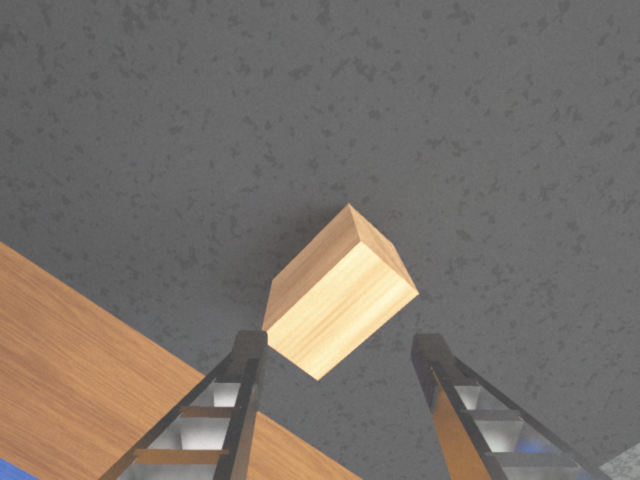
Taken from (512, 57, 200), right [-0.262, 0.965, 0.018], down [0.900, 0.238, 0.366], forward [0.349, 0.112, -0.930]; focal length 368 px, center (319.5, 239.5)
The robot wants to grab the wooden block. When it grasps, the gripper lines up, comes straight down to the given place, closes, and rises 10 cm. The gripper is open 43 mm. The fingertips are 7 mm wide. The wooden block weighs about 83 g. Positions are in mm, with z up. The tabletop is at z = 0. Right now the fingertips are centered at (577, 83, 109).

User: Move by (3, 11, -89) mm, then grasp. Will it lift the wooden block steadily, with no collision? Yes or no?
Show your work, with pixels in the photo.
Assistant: Open fingertips: (307, 246) and (387, 248)
Their height above the table: 20 mm
Way in: a finger hits the wooden block at (405, 280).
Answer: No
